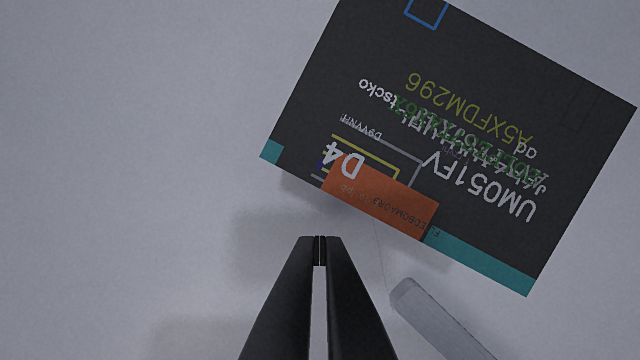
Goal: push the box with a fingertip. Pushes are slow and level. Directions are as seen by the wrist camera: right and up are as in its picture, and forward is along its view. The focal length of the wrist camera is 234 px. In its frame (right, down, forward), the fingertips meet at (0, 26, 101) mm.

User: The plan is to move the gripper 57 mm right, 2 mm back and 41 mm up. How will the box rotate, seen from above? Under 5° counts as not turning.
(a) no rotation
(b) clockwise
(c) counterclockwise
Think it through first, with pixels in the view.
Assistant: The push goes from (319, 239) to (454, 144).
In the view, it goes mostly right.
The center of mass is at (413, 141). Projected to the push's height, it's at (404, 144).
The push's line passes below the center of mass.
Pushing right, below the center of mass, turns it counterclockwise.
Answer: c
